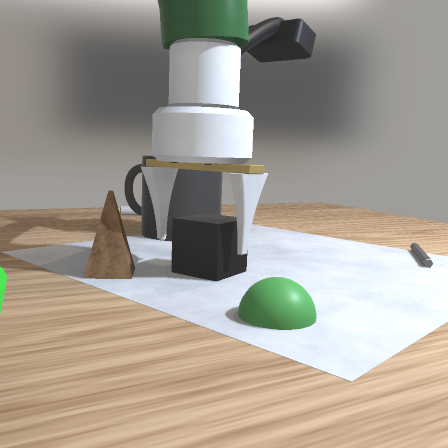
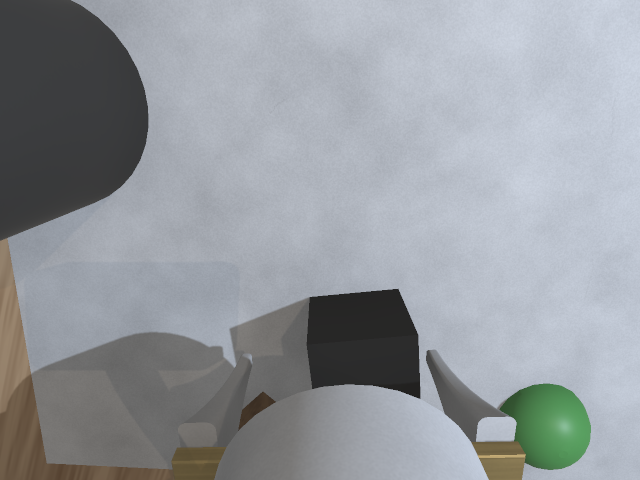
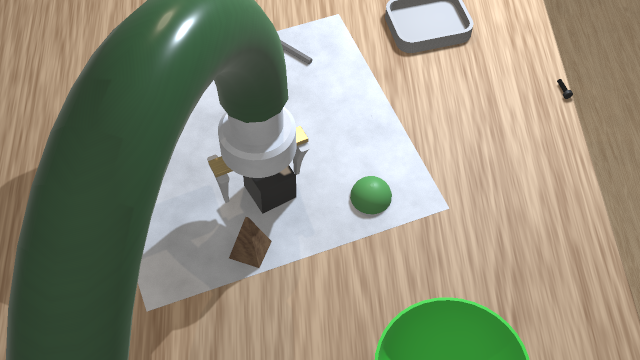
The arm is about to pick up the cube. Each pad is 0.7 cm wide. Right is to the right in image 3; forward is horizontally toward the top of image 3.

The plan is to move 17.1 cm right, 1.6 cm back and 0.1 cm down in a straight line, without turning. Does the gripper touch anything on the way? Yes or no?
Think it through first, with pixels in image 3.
Path of the gripper's tip: (261, 186) to (422, 200)
Height above the table: 1.9 cm to 1.8 cm
After 3.4 cm, a finger hits the cube at (257, 187).
Answer: Yes
